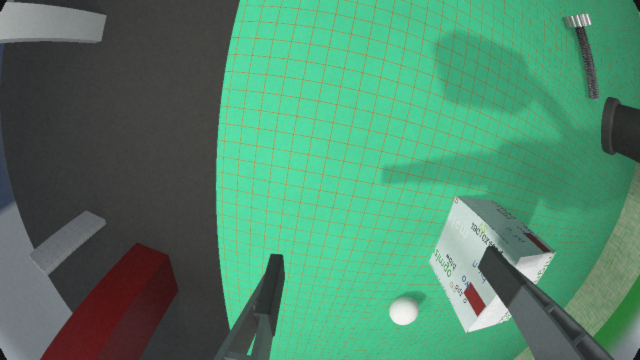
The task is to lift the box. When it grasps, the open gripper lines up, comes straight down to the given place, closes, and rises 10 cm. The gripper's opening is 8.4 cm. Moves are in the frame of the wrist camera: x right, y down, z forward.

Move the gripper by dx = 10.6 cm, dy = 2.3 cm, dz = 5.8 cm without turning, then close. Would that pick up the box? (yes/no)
yes

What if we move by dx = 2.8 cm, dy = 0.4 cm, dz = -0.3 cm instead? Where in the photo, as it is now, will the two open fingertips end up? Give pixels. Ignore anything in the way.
(363, 279) and (522, 257)

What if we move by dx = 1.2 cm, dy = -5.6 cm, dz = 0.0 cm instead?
(318, 108) and (502, 130)

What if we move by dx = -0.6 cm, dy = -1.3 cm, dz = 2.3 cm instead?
(278, 220) and (448, 221)

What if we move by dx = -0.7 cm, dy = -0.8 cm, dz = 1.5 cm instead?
(273, 235) and (454, 234)

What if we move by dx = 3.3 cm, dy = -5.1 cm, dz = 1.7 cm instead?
(368, 134) and (507, 149)

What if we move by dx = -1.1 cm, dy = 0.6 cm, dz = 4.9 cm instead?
(278, 243) and (416, 244)
